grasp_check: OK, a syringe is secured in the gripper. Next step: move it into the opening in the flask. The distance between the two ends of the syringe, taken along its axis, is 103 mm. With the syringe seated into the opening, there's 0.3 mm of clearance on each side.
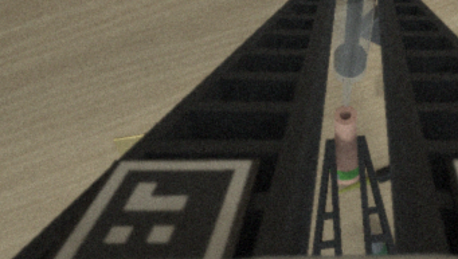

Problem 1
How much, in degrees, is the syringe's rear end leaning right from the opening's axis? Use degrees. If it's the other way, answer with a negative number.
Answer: 3

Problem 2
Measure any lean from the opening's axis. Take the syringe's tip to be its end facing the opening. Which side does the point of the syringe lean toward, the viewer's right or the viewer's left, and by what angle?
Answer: The viewer's left, 3°

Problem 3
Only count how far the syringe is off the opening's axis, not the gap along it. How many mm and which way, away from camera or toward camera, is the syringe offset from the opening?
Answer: 3.8 mm away from the camera.

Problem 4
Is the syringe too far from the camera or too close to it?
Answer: Too far from the camera, by 3.8 mm.
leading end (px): (345, 104)
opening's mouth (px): (345, 115)
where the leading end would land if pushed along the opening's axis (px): (345, 107)
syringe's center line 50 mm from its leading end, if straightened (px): (345, 23)
